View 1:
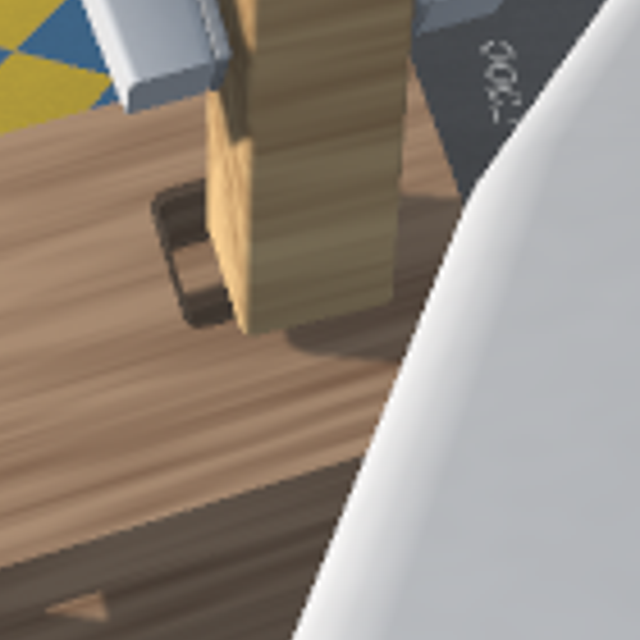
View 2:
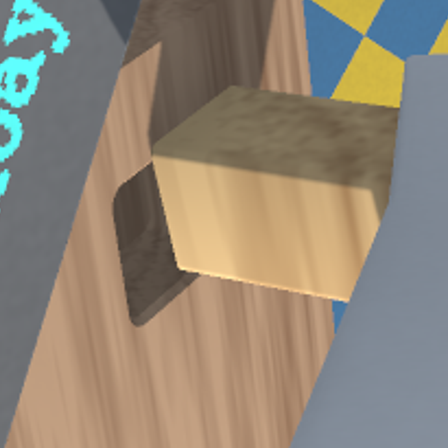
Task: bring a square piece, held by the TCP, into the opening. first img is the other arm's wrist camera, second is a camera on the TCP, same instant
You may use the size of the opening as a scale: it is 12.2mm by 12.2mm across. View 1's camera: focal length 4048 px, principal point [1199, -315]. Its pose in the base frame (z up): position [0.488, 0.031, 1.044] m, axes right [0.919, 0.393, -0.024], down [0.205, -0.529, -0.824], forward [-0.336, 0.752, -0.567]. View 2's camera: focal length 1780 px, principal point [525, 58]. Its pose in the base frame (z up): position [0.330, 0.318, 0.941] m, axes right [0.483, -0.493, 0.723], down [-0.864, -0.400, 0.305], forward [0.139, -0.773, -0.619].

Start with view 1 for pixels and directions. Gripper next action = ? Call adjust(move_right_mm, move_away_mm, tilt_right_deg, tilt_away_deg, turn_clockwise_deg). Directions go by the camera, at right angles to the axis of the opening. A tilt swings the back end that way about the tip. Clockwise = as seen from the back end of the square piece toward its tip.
adjust(-3.1, 3.2, -6, -1, 0)
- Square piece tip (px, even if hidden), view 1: [299, 262]
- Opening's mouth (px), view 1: [253, 239]
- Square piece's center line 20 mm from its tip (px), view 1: [306, 107]
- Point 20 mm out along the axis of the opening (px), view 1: [230, 92]
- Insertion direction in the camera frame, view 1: [-0.09, 0.64, 0.76]
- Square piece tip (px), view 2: [203, 175]
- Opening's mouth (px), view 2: [173, 222]
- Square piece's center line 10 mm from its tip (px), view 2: [303, 192]
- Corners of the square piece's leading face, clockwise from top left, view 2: [149, 149], [228, 89], [252, 199], [176, 264]
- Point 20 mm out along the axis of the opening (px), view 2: [383, 282]
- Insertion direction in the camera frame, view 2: [-0.89, -0.19, 0.41]
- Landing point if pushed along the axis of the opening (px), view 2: [195, 173]
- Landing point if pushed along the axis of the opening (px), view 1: [300, 267]

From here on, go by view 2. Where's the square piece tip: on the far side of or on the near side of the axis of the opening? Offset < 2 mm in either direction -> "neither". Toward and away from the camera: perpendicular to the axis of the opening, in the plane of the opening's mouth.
neither

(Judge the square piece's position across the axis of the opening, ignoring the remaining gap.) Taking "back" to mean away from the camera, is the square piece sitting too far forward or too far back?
too far back
